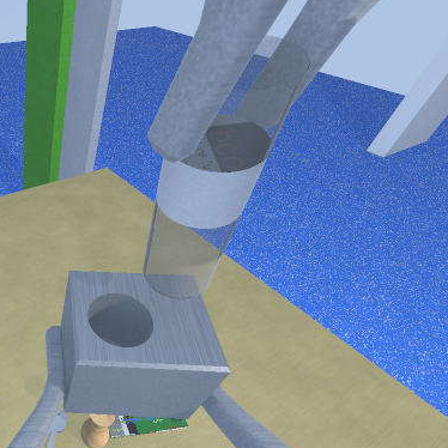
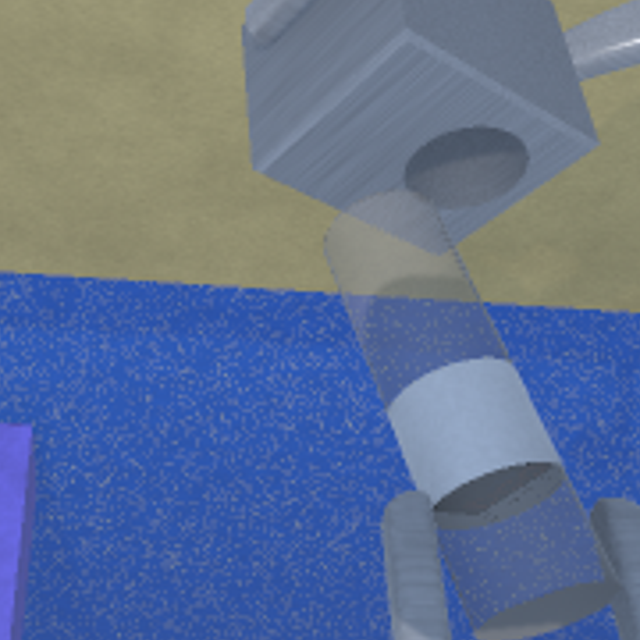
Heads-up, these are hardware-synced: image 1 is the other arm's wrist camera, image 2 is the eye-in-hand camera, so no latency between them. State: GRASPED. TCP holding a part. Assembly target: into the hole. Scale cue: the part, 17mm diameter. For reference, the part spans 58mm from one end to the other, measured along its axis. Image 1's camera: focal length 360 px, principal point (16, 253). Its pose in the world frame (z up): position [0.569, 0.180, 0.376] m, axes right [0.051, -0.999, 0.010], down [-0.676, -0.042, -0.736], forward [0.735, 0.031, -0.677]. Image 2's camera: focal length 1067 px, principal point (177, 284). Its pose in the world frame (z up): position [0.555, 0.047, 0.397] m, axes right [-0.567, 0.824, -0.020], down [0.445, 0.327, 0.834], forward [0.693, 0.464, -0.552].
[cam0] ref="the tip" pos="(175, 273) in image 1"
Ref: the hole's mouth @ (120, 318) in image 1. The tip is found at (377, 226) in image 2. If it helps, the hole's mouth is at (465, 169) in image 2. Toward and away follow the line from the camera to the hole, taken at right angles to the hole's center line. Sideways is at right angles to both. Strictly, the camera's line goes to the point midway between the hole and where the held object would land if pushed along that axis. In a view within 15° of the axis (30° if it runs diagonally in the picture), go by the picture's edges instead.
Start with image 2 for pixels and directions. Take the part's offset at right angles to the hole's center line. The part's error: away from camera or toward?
Toward the camera.

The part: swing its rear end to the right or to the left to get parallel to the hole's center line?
left

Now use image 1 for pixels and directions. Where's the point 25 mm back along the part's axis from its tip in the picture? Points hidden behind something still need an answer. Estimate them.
(194, 210)

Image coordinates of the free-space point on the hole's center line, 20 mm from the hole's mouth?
(136, 272)

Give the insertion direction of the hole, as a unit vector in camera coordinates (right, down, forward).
[0.00, 0.70, 0.71]

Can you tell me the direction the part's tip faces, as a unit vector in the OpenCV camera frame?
[0.17, 0.60, 0.78]

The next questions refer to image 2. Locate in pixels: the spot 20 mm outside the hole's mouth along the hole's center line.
(490, 275)

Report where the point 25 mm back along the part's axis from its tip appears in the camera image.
(441, 370)

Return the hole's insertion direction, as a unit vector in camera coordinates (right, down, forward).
[-0.02, -0.81, 0.58]

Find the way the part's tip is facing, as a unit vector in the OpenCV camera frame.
[-0.22, -0.78, 0.58]

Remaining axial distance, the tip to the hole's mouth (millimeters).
12.3 mm

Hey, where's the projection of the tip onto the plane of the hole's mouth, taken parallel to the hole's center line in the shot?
(367, 162)

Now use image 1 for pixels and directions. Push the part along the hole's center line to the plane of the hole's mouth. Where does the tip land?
(162, 300)
